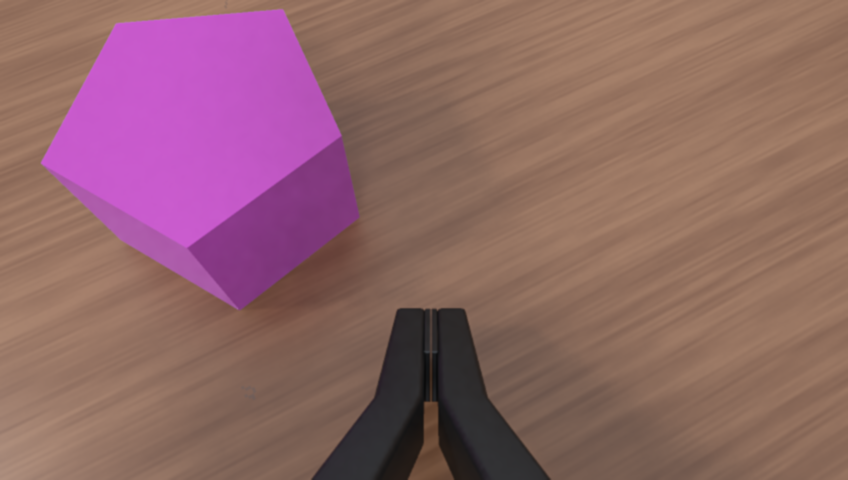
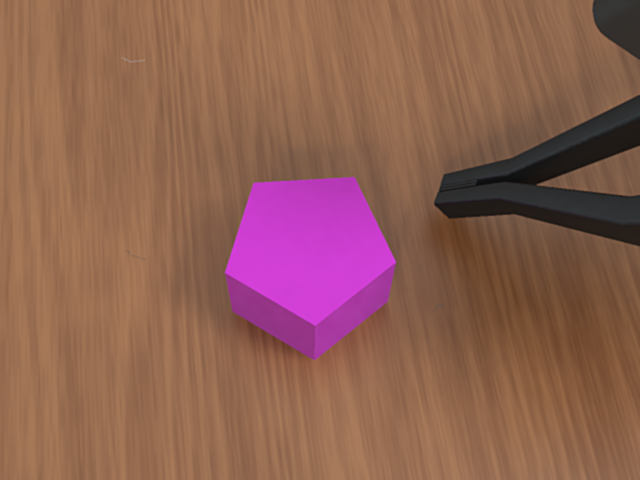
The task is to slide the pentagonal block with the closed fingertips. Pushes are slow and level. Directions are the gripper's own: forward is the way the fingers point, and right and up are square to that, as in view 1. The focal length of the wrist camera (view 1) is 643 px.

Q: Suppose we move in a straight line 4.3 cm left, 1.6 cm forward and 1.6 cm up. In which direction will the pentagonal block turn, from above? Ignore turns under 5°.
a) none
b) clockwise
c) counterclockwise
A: b

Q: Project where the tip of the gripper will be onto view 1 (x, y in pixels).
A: (224, 226)

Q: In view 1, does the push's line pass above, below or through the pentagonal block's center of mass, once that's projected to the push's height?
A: Below it

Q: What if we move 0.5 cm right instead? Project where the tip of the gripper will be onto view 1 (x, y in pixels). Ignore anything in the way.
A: (455, 331)
